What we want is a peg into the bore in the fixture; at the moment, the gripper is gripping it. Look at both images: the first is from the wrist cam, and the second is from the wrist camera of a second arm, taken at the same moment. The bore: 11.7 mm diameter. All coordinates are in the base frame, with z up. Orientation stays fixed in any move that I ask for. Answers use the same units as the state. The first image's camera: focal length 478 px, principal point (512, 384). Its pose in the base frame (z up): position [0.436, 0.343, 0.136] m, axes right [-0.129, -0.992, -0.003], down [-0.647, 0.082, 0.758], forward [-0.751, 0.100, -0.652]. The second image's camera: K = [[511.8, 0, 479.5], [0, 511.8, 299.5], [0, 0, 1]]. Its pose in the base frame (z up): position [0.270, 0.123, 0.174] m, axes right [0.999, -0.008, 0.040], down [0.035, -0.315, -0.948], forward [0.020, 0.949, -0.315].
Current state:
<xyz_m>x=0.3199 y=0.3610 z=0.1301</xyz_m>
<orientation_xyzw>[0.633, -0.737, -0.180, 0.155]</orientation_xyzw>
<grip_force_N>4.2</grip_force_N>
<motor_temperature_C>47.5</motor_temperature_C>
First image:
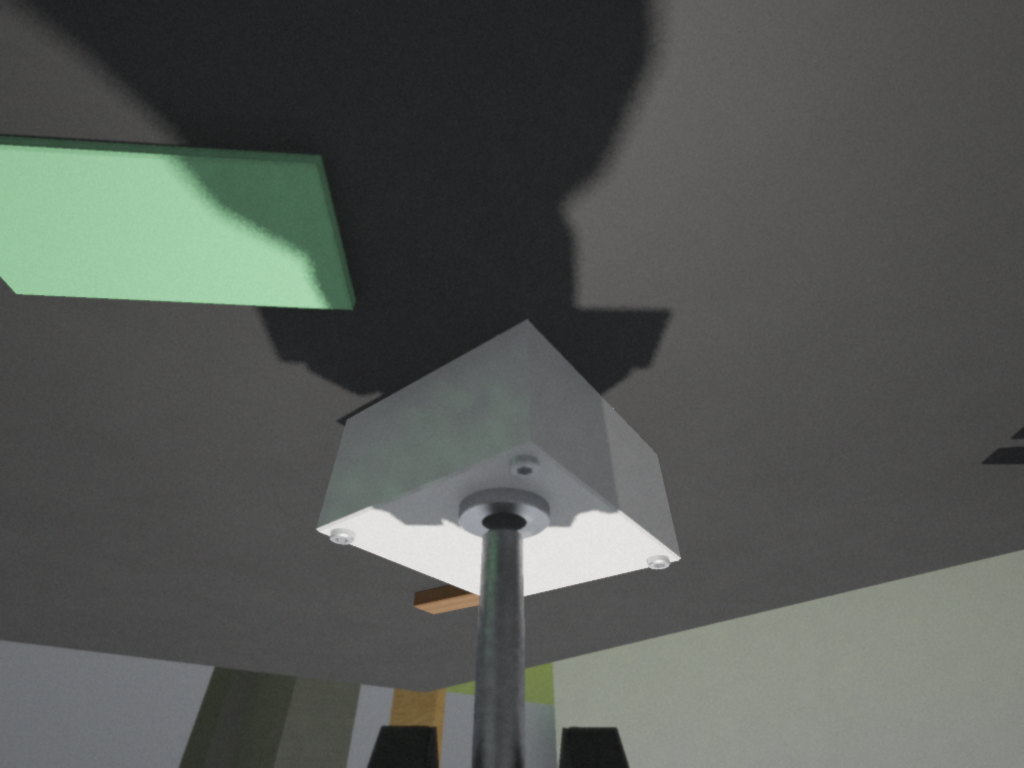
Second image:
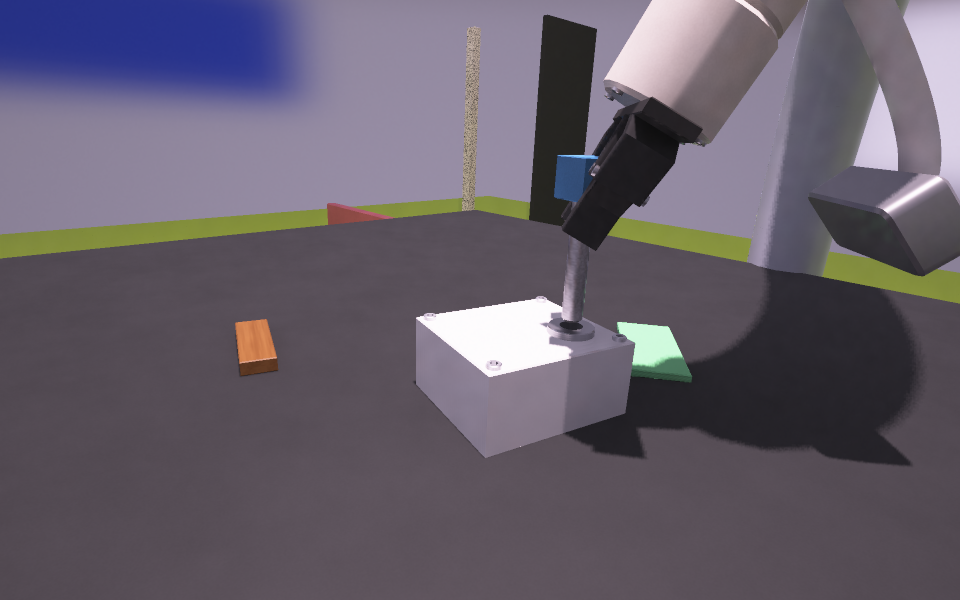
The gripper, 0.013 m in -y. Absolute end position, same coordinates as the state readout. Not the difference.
x=0.3199 y=0.3480 z=0.1301
